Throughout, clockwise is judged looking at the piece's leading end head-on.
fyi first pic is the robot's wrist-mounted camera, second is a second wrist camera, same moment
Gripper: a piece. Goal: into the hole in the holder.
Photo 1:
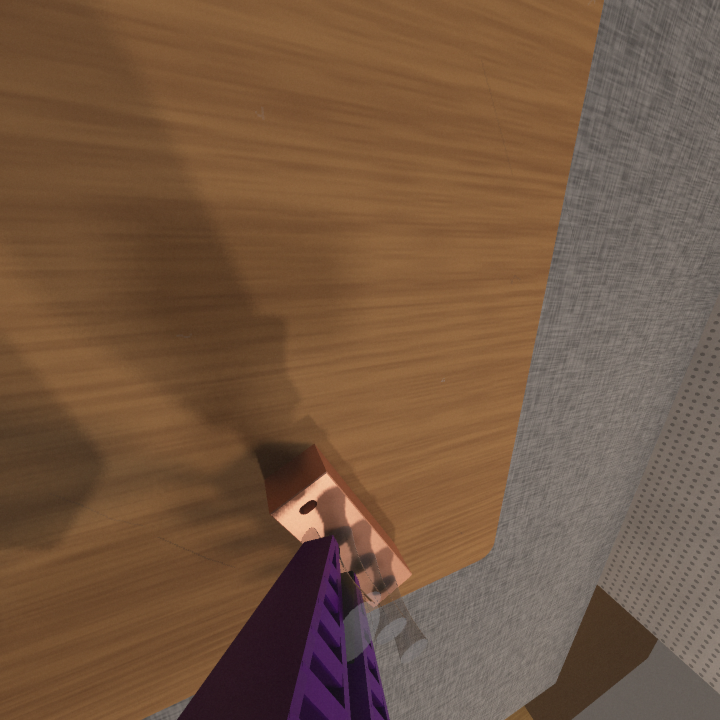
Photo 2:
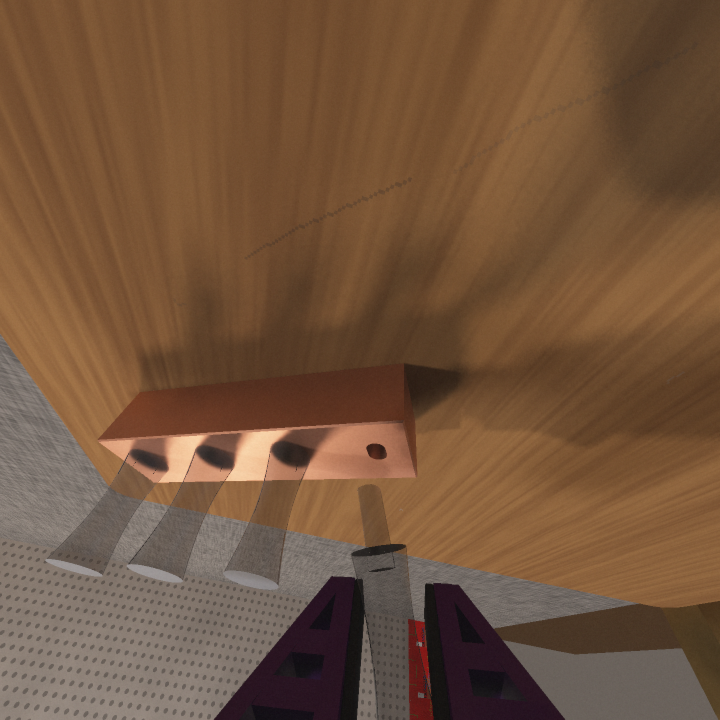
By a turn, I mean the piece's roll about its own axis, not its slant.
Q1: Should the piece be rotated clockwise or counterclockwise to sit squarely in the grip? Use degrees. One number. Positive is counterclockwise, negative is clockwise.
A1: 22.4
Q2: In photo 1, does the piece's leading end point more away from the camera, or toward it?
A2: away
